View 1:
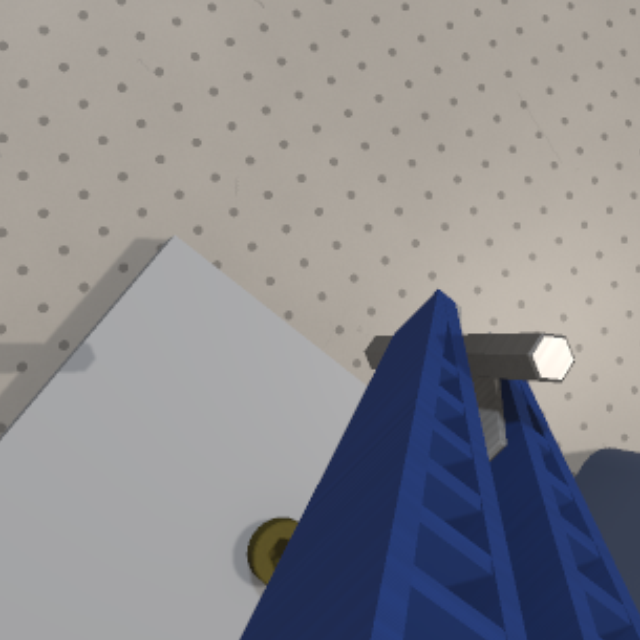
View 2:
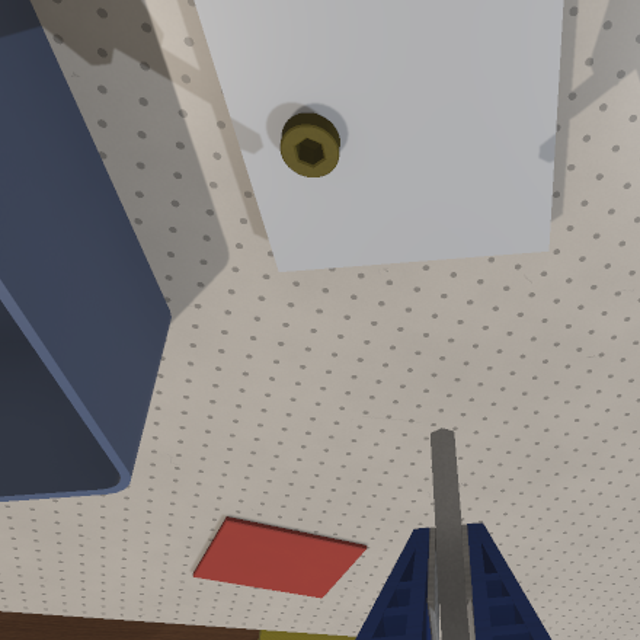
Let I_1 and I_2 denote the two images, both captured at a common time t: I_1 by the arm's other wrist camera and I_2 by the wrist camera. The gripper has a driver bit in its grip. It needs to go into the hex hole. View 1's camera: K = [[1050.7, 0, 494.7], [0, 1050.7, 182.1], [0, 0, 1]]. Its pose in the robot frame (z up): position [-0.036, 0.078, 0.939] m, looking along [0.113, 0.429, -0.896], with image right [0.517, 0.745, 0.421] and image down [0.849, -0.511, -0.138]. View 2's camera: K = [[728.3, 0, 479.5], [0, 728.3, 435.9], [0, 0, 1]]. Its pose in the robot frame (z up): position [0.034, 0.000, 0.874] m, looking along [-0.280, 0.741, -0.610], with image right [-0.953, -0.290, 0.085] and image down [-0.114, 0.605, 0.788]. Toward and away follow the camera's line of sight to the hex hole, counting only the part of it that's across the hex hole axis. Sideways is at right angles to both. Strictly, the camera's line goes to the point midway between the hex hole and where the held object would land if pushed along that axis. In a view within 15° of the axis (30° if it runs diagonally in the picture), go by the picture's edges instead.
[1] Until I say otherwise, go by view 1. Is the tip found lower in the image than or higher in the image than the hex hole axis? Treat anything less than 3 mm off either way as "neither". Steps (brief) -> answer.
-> Tip at (381, 353), hex hole at (285, 555)
Gap along the axis ≈ 62.1 mm
Pushed straight in, it lands at (288, 351)
Its miss has a component of 191.8 px up in the image
Scale that way ≈ 4.91 px/mm
Offset = 191.8 / 4.91 = 39.1 mm
Answer: Higher
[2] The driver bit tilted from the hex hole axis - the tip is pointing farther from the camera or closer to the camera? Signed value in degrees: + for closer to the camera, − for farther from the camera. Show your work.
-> If it were straight, the driver bit would be seen about 19° from end-on
It's seen about 19° from end-on
Its tail end leans 19 - 19 = 0°
Answer: 0
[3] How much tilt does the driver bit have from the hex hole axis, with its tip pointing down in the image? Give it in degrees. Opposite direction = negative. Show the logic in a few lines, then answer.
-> Tip at (381, 353)
50 mm back along its center line: (516, 356)
If it were straight, that would be at (516, 356)
The difference has a component of 0.0 px up in the image
At about 8.3 px/mm, that's 0.0 / 8.3 = 0.0 mm
Its tail end leans asin(0.0 / 50) = 0° that way
Answer: 0
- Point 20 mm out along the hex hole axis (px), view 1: (310, 573)
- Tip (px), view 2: (442, 435)
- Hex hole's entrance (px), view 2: (309, 152)
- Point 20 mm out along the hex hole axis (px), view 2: (304, 202)
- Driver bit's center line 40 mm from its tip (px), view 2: (453, 601)
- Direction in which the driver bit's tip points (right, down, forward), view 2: [-0.09, -0.79, 0.61]
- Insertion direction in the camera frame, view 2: [-0.09, -0.79, 0.61]
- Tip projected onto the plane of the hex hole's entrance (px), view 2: (430, 257)
